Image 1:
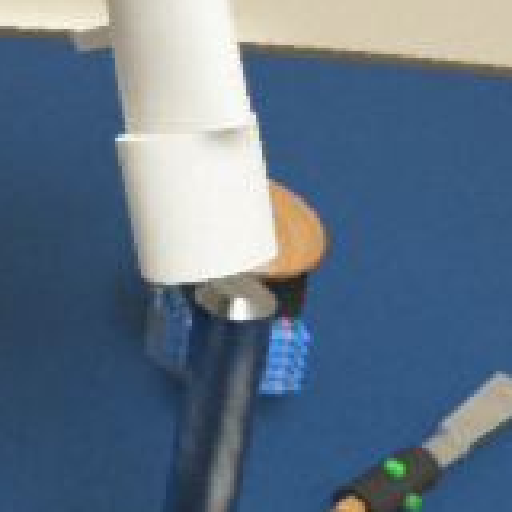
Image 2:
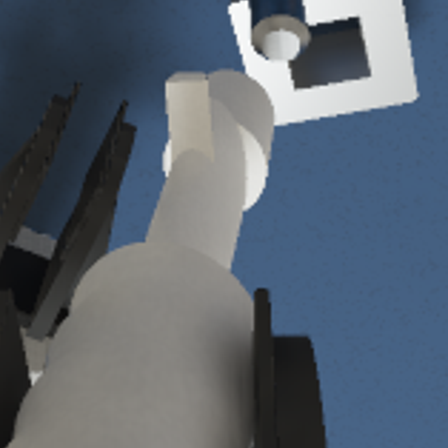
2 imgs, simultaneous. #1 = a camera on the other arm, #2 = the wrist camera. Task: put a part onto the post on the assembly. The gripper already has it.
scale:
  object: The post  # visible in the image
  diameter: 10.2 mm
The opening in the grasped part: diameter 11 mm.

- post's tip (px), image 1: (238, 285)
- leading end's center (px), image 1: (209, 264)
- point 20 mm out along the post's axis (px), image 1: (261, 130)
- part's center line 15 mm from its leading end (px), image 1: (186, 127)
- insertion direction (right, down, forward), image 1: [-0.10, 0.92, 0.38]
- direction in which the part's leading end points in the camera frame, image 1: [0.18, 0.97, 0.15]
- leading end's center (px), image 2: (229, 113)
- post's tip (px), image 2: (280, 46)
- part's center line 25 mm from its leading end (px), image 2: (201, 211)
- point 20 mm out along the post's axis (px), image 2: (290, 145)
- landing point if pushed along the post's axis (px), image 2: (229, 78)
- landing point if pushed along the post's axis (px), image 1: (201, 324)
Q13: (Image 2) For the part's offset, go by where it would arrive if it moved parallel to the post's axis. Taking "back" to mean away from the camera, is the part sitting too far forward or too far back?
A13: too far back
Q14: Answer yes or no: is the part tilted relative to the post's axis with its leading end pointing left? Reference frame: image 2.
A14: no
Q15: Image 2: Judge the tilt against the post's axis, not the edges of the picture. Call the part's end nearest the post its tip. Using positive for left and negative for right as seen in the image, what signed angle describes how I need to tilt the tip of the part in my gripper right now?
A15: 8°
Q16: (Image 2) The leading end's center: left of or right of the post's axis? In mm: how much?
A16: 9 mm left
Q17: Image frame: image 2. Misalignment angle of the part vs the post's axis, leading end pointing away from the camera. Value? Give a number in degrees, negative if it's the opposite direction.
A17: 20
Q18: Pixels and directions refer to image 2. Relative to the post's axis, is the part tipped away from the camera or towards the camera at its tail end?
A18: towards
